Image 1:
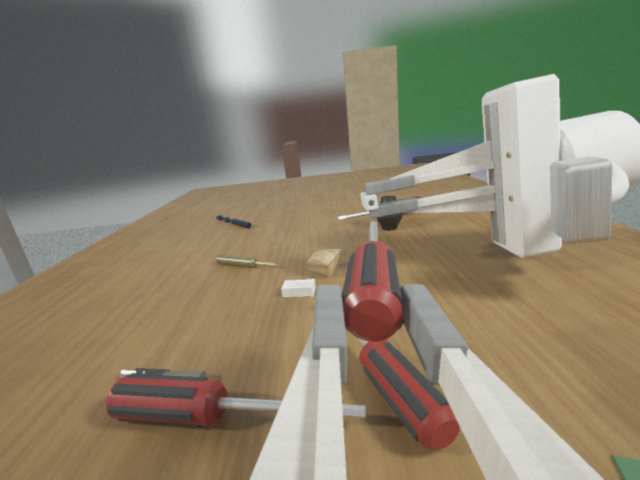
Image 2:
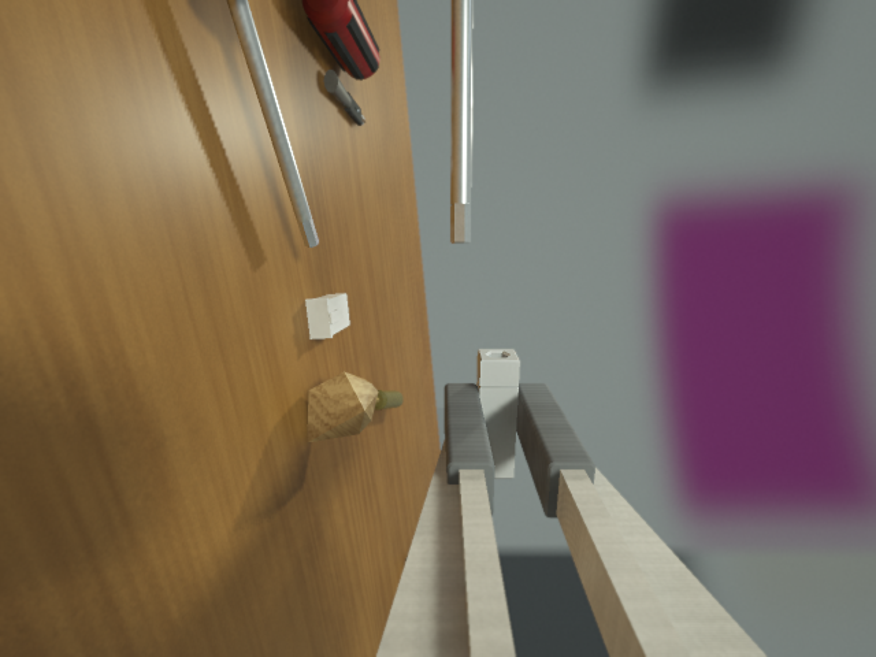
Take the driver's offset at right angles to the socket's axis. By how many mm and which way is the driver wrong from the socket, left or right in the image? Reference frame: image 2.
10.8 mm left
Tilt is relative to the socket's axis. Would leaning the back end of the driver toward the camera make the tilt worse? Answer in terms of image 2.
No
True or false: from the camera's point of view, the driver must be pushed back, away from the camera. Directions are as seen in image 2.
False
